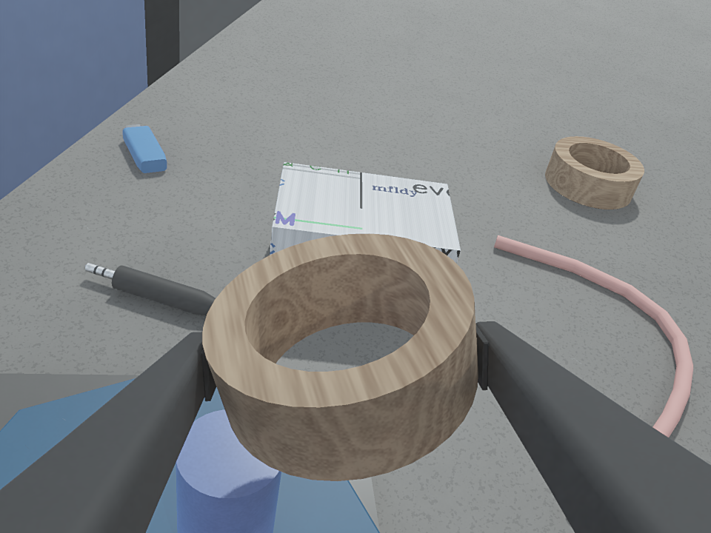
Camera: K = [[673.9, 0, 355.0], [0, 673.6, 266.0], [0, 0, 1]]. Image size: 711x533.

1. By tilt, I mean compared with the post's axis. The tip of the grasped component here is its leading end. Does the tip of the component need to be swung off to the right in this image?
No.
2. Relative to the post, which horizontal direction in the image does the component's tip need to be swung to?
Left
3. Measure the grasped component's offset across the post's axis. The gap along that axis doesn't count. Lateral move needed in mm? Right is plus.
-23.5 mm
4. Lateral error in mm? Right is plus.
23.5 mm
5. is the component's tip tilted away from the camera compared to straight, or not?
no
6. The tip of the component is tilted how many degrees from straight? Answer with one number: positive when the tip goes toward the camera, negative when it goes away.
+3°
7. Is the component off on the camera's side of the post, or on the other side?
the camera's side
